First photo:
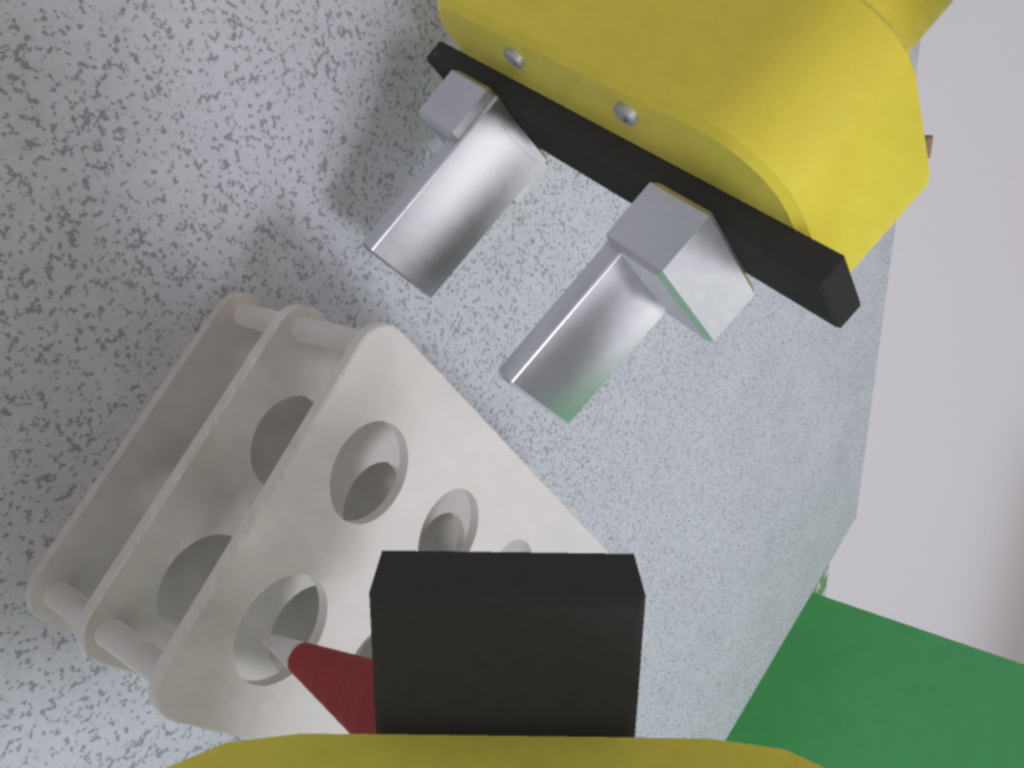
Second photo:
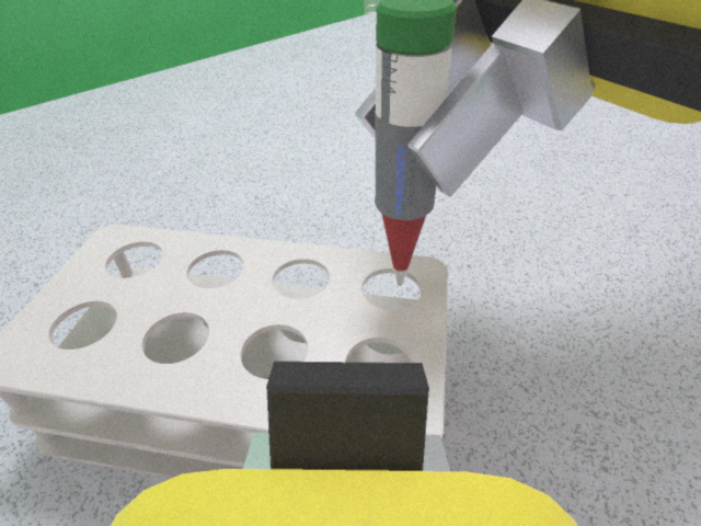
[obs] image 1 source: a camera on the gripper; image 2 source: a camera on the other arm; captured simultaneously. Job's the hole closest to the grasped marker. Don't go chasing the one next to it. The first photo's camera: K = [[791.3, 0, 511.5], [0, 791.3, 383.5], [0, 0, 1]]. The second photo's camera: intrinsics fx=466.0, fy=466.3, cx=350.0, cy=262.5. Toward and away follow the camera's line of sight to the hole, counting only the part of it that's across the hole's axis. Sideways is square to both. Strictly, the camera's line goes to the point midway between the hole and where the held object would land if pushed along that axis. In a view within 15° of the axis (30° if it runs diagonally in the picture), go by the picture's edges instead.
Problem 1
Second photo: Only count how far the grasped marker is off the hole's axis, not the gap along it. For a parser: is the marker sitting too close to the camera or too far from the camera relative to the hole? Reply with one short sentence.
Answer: It is too far from the camera.
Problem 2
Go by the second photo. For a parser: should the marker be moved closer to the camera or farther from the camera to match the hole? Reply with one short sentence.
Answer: It should be moved closer to the camera.
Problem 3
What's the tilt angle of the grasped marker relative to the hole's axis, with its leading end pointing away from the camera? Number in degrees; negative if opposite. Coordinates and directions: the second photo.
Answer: 1
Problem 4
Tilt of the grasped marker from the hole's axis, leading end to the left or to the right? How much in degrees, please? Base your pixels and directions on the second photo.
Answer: Right, 1°
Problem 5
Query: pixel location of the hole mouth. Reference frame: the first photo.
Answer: (283,629)
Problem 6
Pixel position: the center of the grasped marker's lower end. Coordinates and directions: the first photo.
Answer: (267,638)
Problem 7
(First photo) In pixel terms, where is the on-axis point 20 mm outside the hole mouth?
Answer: (359,674)
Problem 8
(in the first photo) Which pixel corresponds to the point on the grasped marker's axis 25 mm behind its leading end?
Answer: (366,696)
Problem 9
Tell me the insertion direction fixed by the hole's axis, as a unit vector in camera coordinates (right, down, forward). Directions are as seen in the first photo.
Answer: [-0.80, -0.20, 0.57]
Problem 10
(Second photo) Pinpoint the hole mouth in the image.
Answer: (391,288)
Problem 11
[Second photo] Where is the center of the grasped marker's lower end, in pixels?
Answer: (399,284)
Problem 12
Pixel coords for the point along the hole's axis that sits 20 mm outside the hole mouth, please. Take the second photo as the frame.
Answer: (394,244)
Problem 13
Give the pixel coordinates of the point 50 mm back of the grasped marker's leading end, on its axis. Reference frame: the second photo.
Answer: (407,158)
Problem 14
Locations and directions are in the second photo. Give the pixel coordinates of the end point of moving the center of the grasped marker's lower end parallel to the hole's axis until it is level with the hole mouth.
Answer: (399,284)
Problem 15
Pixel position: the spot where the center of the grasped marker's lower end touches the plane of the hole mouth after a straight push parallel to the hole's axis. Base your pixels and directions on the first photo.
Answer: (266,638)
